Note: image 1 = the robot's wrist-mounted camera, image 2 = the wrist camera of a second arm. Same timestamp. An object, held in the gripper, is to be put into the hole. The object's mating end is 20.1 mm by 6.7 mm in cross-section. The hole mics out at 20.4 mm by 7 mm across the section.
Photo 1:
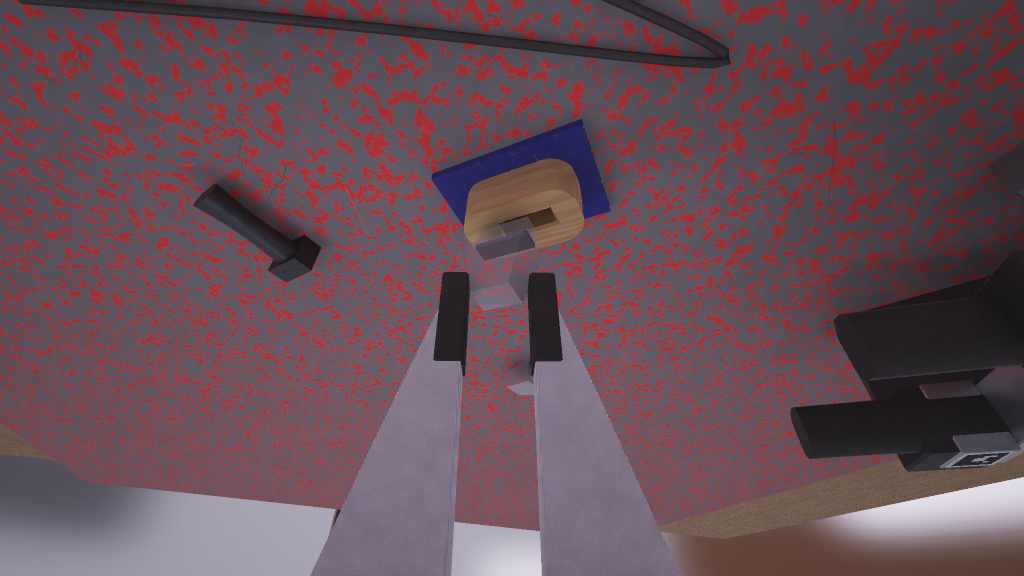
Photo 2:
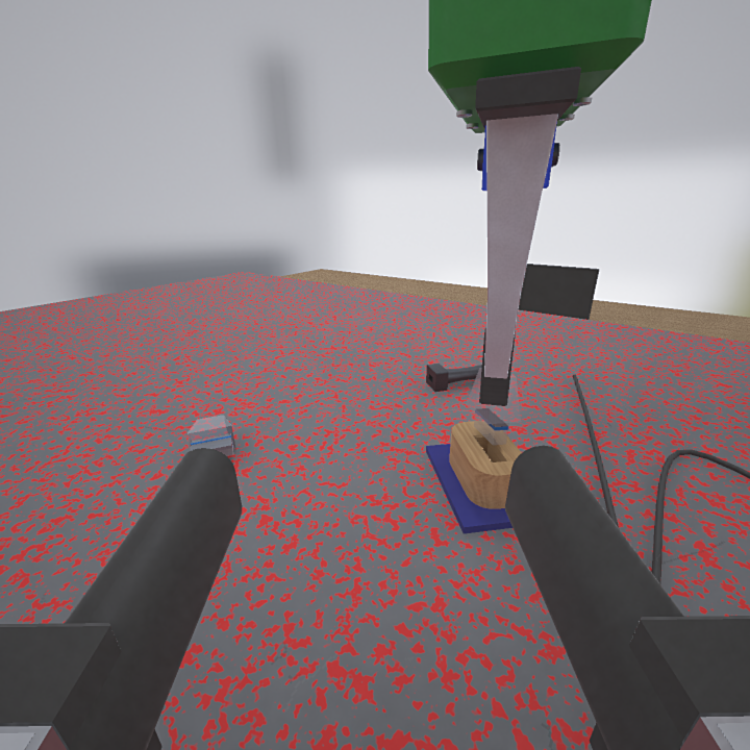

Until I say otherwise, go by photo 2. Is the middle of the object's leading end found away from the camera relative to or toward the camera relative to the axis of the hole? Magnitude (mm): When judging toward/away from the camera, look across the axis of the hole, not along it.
Away, 7.0 mm

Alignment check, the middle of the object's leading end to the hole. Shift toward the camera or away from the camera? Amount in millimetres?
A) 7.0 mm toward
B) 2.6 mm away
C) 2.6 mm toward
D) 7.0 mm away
A

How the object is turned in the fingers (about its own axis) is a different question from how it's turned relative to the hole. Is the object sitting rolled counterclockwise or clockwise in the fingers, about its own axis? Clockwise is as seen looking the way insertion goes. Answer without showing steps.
Counterclockwise

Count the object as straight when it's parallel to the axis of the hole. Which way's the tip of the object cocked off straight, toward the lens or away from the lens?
Toward

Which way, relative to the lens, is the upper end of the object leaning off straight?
Away from the lens
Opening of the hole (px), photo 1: (527,223)
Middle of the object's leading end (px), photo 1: (507,229)
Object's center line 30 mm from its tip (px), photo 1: (496,293)
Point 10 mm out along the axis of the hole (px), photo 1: (527,243)
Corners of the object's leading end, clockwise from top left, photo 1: (481,230), (527,216), (535,229), (489,242)
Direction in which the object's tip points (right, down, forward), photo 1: [0.12, -0.76, 0.64]
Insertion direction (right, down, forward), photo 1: [0.03, -0.78, 0.63]
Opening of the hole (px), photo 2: (491,447)
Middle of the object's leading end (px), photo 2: (489,435)
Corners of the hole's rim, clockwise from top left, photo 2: (475,436), (489,435), (508,459), (493,461)
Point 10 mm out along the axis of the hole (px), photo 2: (493,428)
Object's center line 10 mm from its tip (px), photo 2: (491,416)
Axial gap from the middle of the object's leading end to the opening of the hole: 2.1 mm
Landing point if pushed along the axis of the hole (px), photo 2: (488,438)
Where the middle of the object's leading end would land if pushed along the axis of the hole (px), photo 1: (508,225)

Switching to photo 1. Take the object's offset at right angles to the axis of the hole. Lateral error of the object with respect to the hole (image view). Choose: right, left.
Left

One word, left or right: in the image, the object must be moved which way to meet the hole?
right
